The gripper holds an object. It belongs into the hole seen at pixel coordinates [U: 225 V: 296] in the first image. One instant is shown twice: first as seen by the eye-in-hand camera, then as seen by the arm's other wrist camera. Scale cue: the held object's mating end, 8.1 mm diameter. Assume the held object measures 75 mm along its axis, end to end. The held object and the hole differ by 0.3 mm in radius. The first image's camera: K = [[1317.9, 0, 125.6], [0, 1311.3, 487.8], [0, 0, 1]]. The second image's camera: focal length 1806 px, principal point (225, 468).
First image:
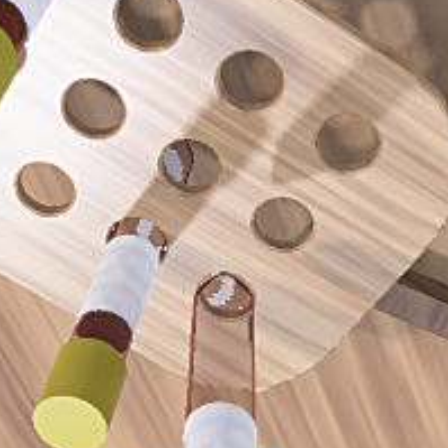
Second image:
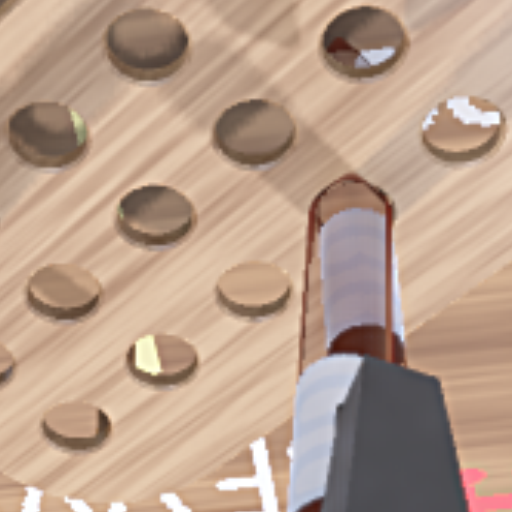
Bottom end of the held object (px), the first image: (224, 277)
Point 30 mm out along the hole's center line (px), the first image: (191, 424)
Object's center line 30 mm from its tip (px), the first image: (221, 398)
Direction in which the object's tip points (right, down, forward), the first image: [0.07, -0.61, 0.79]
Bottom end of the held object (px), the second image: (351, 181)
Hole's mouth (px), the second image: (462, 133)
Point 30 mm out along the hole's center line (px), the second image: (492, 323)
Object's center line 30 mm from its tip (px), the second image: (345, 348)
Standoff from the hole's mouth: 0.0146 m
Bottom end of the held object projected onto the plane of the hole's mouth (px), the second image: (343, 94)
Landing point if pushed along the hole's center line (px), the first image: (240, 219)
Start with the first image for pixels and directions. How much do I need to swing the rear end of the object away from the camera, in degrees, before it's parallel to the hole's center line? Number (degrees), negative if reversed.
8
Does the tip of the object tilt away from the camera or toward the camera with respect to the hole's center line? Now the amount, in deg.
Away, 8 degrees
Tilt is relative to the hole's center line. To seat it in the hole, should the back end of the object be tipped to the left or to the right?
left
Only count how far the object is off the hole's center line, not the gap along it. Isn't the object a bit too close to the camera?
Yes
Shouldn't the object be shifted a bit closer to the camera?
No
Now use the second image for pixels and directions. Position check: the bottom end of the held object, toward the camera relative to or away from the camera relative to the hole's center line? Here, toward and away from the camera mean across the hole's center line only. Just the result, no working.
Toward
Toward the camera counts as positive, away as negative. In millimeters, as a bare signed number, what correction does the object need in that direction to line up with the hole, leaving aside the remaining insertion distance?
-7.3
